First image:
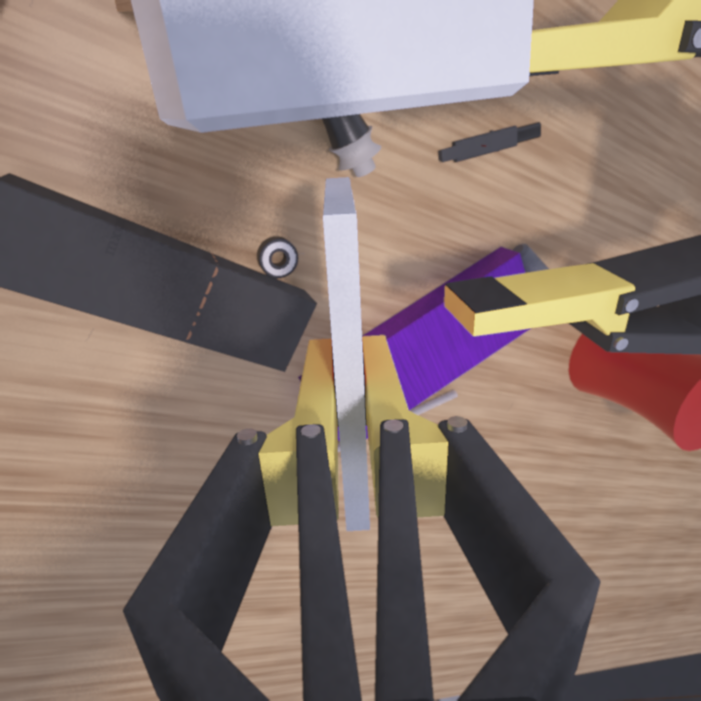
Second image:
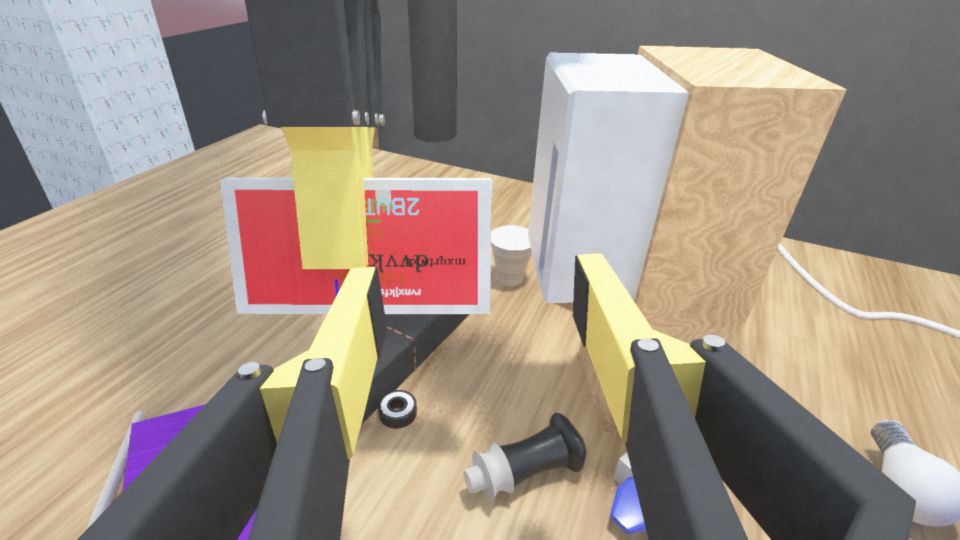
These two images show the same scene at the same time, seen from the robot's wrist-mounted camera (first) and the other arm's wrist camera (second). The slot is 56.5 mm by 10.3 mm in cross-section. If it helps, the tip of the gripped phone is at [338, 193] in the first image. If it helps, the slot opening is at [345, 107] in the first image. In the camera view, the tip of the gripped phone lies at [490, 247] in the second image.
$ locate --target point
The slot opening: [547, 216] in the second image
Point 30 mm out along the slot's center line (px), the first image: [356, 232]
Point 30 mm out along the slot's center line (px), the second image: [470, 215]
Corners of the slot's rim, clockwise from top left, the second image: [553, 141], [558, 152], [541, 282], [538, 268]
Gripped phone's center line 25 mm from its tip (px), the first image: [343, 277]

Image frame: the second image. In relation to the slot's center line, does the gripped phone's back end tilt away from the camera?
Yes

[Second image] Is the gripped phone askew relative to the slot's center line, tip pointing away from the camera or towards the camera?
Towards

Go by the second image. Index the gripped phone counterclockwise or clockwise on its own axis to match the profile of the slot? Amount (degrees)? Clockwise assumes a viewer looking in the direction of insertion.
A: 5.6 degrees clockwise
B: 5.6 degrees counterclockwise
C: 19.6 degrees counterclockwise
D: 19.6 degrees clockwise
D
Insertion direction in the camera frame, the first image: [-0.09, -0.89, -0.45]

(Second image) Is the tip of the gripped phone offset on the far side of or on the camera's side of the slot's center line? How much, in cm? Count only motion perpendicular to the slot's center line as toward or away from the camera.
0.63 cm to the far side
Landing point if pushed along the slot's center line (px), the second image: [544, 247]
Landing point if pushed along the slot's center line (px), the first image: [329, 107]

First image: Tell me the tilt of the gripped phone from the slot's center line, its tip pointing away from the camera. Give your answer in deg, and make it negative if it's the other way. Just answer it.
-0.7

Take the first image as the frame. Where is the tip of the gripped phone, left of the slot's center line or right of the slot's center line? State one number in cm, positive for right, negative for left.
-0.38
